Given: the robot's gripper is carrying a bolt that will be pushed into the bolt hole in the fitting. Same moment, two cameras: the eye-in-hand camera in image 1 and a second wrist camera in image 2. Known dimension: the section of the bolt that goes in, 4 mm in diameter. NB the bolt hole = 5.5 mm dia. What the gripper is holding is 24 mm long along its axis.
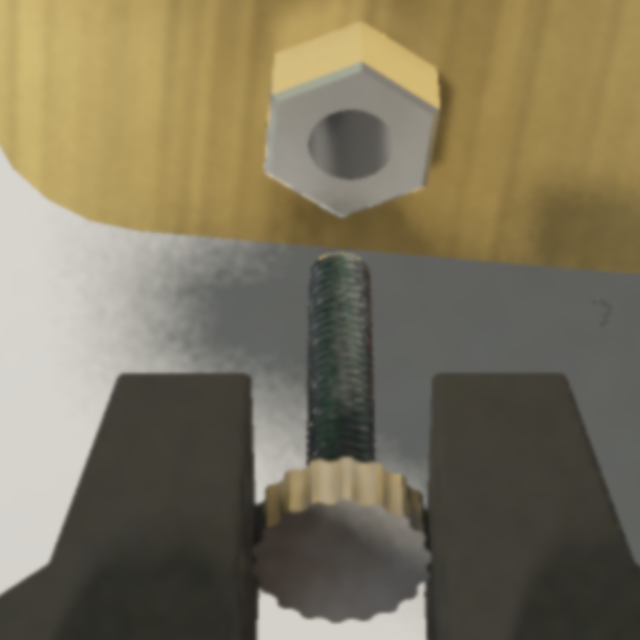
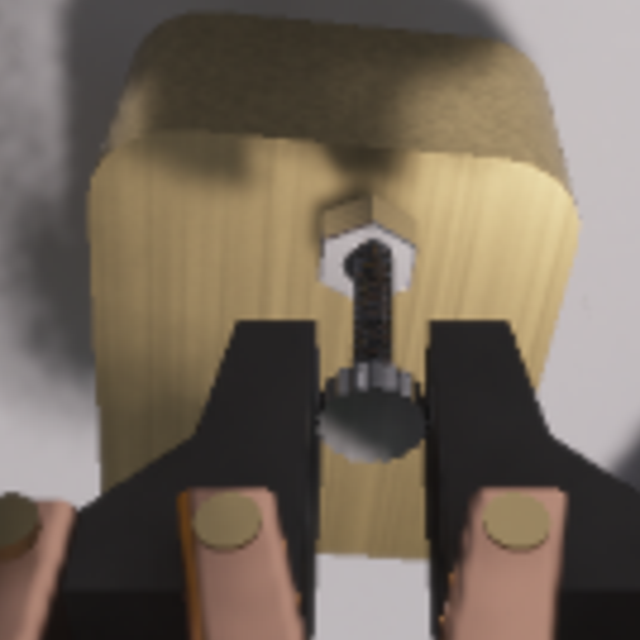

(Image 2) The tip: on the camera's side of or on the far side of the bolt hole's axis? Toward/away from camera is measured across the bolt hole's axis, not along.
camera's side
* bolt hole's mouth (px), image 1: (351, 145)
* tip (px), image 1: (339, 274)
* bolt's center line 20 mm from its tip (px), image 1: (341, 508)
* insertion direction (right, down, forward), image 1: [0.00, -0.58, 0.82]
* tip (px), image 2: (373, 253)
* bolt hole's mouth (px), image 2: (367, 265)
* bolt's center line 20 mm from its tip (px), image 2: (372, 393)
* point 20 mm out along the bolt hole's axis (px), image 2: (366, 398)
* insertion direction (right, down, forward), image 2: [0.00, -0.58, 0.81]
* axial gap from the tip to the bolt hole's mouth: 5.4 mm
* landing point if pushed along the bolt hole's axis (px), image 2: (373, 221)
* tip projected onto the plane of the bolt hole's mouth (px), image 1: (339, 222)

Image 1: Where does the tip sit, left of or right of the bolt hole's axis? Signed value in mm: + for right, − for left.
-0.7

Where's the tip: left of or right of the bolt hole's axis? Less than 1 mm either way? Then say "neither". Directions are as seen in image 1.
neither
